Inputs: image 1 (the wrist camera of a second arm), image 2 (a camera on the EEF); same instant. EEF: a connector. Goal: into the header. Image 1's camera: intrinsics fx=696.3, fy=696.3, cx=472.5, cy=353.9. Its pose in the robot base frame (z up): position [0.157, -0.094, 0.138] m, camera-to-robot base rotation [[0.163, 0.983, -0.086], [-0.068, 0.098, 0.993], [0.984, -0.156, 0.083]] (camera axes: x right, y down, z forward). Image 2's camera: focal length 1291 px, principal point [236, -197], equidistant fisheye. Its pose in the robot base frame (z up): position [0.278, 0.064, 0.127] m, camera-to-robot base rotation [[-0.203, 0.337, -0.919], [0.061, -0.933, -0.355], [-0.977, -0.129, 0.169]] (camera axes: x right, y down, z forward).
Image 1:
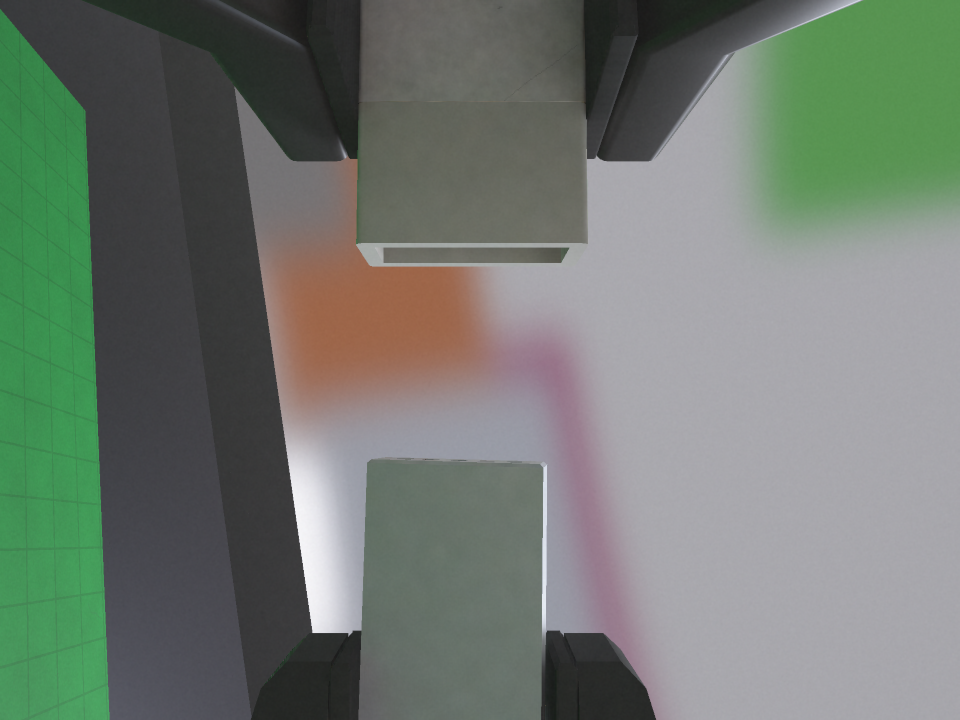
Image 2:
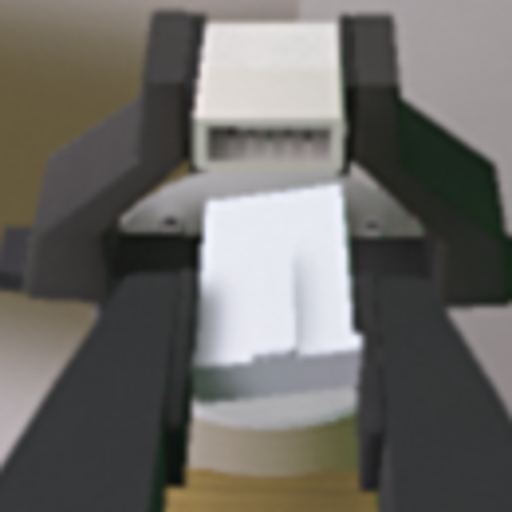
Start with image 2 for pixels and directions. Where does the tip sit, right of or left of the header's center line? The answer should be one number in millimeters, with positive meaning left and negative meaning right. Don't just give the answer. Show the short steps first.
Tip at [276, 208], header at [269, 145]
Gap along the axis ≈ 17.8 mm
Pushed straight in, it lands at [278, 121]
Its miss has a component of 9.0 px right
Scale that way ≈ 7.84 px/mm
Offset = 9.0 / 7.84 = 1.1 mm
Answer: -1.1

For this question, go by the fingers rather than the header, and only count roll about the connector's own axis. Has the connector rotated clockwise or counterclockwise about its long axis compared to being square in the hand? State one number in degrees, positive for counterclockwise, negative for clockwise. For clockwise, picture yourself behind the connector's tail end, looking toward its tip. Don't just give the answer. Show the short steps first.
Across its tip, its midline runs from [210, 217] to [343, 199]
Square in the fingers, that would run from [209, 208] to [344, 208]
So it's rolled about 10° counterclockwise
Answer: 10

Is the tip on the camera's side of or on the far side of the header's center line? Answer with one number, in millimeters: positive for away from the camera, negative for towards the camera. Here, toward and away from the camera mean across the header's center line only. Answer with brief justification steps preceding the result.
Image 2: tip at [276, 208], header at [269, 145]
Image 1: tip at [458, 460], header at [472, 255]
Let g be the gap along the axis, d the offset away from image 2's camera, and s the offset to the right in image 2
s ≈ 1.2 mm
In image 2 it looks 7.4 mm out along the axis: 0.59 g + 0.81 d = 7.4
In image 1 it looks 18.2 mm out along the axis: 0.97 g - 0.24 d = 18.2
Solving: g = 17.8 mm, d = -3.8 mm
Answer: -3.8

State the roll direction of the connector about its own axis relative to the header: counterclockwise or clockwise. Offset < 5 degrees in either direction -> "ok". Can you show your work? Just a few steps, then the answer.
Across its tip, its midline runs from [210, 217] to [343, 199]
Matched to the header, that would run from [209, 208] to [344, 208]
So it's rolled about 10° counterclockwise
Answer: counterclockwise

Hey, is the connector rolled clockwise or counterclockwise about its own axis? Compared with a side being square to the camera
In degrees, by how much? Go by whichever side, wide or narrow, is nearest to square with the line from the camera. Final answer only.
counterclockwise, 9 degrees

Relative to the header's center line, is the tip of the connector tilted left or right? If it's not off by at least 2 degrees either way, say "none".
none
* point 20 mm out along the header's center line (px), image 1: [472, 489]
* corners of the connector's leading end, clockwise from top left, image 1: [367, 459], [383, 456], [547, 461], [543, 464]
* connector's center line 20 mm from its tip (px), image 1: [454, 692]
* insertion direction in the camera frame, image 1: [0.00, -1.00, 0.10]
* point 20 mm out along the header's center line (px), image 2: [265, 245]
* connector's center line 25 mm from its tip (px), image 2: [277, 361]
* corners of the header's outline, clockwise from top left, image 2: [205, 126], [332, 128], [331, 163], [206, 161]
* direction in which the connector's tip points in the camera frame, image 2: [0.02, -0.35, 0.93]
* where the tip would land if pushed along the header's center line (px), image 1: [459, 265]

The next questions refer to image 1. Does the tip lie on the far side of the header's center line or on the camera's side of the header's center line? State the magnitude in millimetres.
far side, 3.8 mm

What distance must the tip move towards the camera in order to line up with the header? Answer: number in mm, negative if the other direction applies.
3.8
